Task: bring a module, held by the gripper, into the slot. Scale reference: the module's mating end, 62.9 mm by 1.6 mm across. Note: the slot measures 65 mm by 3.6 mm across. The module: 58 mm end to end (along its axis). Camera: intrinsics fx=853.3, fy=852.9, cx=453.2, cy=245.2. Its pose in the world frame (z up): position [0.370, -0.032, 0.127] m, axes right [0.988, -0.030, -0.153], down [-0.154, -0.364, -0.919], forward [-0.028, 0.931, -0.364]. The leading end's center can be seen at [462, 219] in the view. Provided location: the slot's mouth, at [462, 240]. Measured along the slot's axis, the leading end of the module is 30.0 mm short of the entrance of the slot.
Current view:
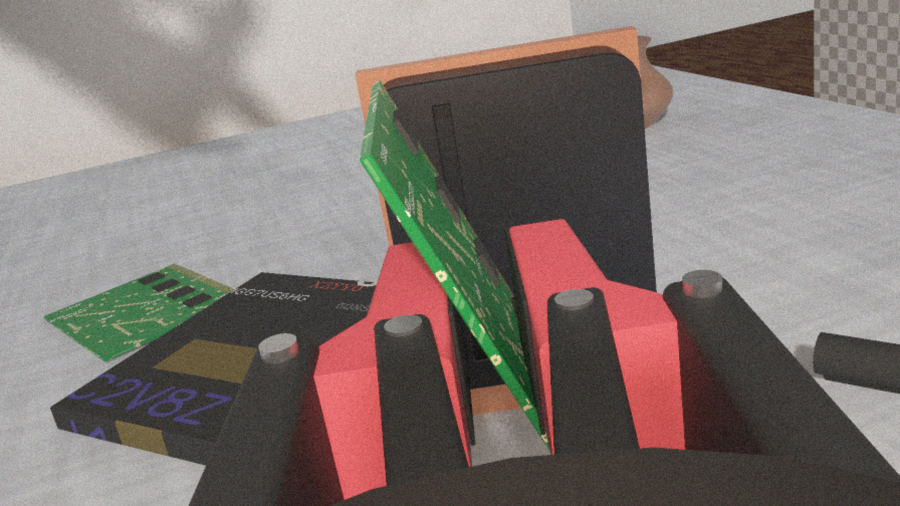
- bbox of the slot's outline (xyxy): [432, 104, 489, 361]
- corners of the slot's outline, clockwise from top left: [432, 107], [448, 104], [489, 359], [474, 361]
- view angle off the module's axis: 19 degrees
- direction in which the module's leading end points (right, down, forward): [-0.06, -0.34, 0.94]
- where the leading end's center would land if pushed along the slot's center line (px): [457, 175]
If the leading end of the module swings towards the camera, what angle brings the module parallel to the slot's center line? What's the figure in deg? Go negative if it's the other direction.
1
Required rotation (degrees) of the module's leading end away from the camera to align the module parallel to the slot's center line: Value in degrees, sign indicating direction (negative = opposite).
-1
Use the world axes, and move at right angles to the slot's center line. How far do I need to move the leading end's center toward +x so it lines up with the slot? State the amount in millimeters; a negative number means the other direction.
-1
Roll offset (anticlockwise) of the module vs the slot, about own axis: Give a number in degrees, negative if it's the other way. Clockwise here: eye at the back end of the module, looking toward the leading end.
22
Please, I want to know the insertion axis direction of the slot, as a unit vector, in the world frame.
[0.00, 1.00, 0.00]
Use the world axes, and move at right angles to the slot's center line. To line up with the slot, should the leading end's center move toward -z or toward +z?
-z
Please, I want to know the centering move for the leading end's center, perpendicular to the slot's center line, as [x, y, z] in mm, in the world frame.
[-1.1, 0.0, -15.9]
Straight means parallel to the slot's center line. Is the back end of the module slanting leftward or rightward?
It slants rightward.
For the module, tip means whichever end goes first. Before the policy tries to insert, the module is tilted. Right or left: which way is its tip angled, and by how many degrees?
Left, 2 degrees
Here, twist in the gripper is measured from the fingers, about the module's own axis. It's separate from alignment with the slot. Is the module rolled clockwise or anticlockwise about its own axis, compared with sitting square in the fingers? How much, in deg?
22 degrees anticlockwise
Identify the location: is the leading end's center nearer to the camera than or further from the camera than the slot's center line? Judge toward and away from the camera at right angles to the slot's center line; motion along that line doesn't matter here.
nearer
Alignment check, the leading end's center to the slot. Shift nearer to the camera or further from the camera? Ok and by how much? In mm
16 mm further
